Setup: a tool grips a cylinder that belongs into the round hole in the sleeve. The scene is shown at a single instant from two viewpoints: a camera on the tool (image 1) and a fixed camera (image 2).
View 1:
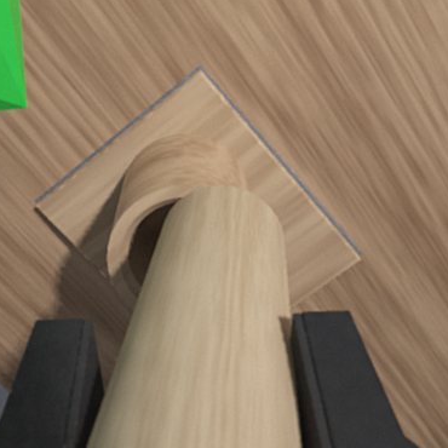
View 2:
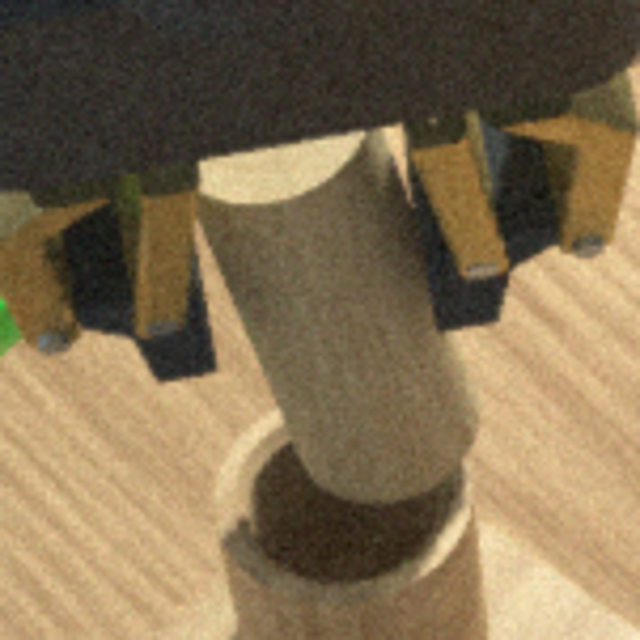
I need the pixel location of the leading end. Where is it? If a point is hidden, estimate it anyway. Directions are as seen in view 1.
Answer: [222, 241]
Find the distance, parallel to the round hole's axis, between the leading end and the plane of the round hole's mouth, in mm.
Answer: 5.7 mm
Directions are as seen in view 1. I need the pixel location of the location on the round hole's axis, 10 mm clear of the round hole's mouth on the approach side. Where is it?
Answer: [187, 282]
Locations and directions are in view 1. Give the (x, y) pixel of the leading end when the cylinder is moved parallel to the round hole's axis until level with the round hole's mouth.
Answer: [220, 230]
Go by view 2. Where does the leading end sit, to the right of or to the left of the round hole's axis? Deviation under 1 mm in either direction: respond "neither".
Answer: Right
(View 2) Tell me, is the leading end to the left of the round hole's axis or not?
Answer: No
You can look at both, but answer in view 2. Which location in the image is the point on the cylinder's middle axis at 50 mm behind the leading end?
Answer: [312, 229]
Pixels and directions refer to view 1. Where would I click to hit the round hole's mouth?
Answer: [186, 259]
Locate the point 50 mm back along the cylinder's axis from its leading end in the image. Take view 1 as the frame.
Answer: [200, 412]
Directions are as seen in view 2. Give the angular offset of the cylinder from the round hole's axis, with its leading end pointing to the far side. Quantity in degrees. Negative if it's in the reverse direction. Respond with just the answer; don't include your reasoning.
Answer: 1
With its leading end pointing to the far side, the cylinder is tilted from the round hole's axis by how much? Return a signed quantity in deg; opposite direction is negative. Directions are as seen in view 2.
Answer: 1
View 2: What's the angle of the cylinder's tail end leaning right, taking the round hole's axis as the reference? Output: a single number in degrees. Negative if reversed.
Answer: -8
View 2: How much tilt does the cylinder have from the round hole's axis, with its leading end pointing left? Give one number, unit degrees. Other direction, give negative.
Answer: -8
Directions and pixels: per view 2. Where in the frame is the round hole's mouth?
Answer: [342, 495]
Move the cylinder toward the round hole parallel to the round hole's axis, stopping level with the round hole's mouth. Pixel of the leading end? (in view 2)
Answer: [391, 444]
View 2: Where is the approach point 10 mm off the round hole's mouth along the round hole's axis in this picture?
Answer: [336, 457]
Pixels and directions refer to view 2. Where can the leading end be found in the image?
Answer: [388, 422]
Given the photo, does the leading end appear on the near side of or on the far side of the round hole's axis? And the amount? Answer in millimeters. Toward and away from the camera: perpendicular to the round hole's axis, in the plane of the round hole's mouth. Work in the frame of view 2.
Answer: Far side, 8.0 mm
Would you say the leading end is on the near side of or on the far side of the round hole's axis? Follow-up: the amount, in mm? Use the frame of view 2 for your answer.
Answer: Far side, 8.0 mm
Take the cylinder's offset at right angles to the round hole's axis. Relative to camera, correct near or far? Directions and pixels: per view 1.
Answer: Far
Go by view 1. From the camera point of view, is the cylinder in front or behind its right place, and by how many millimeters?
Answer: In front, 7.3 mm
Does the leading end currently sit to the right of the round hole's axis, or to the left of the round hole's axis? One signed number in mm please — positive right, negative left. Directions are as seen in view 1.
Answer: 9.1
